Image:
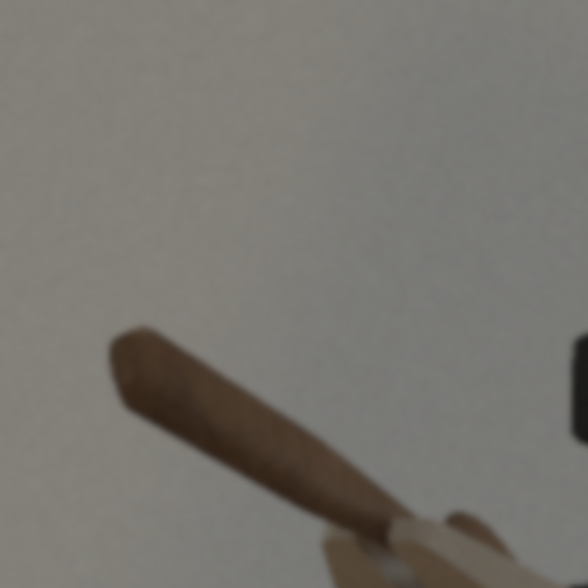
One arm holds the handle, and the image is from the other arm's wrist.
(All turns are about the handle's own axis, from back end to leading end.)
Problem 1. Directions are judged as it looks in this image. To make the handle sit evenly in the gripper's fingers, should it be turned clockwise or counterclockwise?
clockwise

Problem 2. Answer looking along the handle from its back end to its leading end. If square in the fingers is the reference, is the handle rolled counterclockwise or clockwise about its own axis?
clockwise

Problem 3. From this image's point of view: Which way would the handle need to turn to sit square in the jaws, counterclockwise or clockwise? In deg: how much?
clockwise, 21.5 degrees

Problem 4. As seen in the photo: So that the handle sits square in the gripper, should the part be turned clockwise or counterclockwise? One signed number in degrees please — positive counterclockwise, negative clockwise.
-21.5
